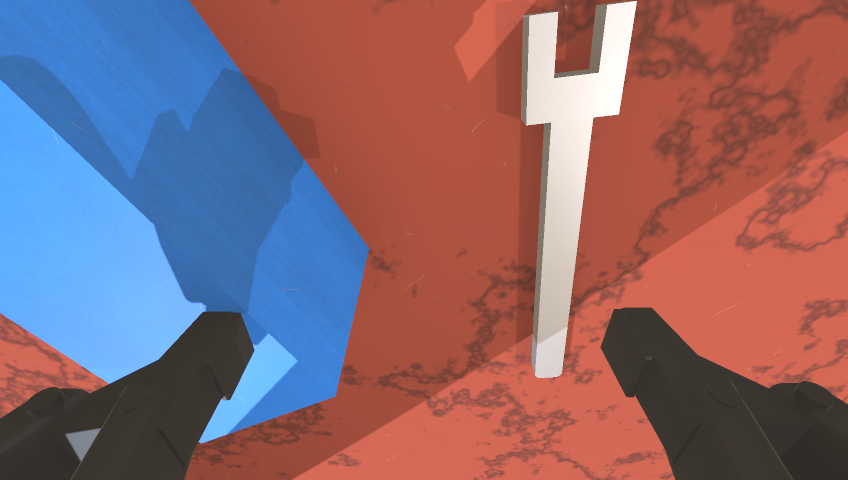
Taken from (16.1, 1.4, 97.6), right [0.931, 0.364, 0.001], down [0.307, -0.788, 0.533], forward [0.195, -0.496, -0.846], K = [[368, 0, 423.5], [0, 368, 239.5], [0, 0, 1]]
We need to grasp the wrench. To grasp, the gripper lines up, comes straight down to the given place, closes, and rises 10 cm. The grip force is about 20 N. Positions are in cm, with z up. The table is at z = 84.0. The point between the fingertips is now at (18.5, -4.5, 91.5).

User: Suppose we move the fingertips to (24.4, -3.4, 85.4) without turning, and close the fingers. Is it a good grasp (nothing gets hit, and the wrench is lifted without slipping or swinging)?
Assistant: No

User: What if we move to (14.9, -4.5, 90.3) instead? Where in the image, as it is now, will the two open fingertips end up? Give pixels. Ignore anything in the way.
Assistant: (115, 256) and (460, 252)

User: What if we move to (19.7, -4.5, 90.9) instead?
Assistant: (307, 328) and (638, 326)

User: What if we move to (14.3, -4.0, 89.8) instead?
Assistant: (101, 224) and (445, 221)

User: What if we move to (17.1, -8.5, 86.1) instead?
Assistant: (253, 289) and (460, 287)

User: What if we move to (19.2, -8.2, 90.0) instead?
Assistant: (273, 379) and (534, 377)

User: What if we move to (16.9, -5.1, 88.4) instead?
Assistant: (230, 257) and (506, 254)

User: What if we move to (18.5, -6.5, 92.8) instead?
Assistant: (215, 429) and (577, 427)

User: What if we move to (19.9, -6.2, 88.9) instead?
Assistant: (316, 319) and (576, 316)
